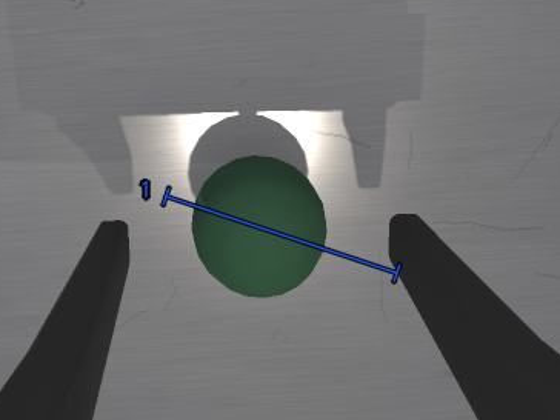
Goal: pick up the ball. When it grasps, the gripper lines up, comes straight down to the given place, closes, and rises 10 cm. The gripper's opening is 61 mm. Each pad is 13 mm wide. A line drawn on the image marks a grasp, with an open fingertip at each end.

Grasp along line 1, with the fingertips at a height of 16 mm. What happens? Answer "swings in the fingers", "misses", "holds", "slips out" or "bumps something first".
holds
